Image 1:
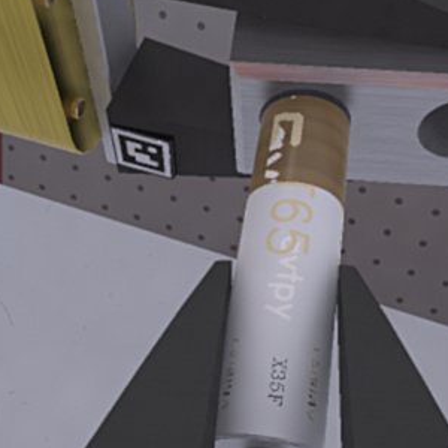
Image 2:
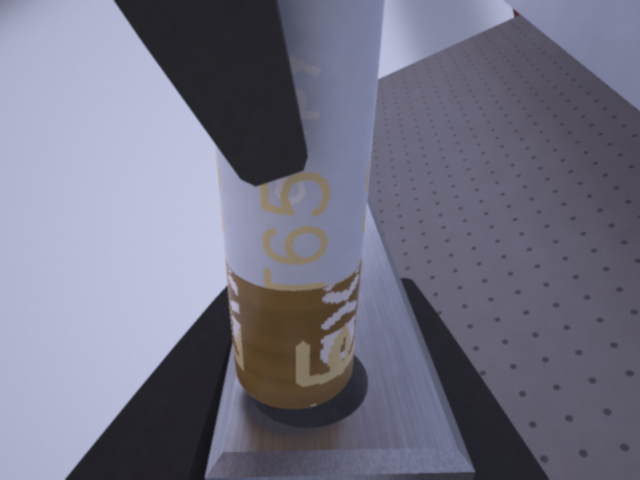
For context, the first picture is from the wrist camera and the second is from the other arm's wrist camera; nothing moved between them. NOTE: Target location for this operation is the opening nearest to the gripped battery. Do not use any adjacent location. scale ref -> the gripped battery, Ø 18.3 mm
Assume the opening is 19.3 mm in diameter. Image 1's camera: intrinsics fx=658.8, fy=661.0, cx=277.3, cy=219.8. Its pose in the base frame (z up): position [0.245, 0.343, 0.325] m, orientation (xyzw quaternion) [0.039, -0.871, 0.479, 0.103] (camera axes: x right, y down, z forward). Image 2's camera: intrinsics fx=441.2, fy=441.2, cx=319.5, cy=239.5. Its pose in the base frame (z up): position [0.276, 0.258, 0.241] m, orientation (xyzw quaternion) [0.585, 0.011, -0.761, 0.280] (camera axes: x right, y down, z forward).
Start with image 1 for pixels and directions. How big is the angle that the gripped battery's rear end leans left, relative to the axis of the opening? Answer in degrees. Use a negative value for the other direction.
+3

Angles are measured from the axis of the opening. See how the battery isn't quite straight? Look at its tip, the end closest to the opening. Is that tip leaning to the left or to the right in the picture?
Right

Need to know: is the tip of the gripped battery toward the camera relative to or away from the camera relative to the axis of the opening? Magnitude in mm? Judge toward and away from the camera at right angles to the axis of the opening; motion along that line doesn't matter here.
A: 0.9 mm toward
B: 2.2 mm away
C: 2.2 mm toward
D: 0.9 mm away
C

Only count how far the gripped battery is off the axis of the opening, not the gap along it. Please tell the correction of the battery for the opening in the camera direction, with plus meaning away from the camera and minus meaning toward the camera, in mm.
+2.2 mm

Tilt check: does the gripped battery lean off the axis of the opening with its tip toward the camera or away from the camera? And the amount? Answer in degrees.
0 degrees
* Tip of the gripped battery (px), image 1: (305,125)
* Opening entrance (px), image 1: (304,121)
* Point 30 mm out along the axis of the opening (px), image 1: (297,245)
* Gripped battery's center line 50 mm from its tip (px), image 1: (275,359)
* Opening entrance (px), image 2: (308,377)
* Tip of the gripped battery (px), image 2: (294,362)
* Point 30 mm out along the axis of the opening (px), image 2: (310,204)
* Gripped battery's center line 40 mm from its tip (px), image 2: (293,103)
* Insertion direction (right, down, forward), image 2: [-0.02, 0.89, 0.45]
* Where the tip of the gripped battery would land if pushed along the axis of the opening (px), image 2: (294,377)
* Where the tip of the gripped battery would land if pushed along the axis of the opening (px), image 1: (306,114)

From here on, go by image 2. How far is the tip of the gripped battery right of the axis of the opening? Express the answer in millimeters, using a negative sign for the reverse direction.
-2.2

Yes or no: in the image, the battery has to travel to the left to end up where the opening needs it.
No

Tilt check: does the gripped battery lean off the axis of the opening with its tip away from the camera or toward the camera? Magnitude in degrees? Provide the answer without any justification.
Away, 3 degrees

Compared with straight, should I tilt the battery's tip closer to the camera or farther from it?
Closer to the camera.
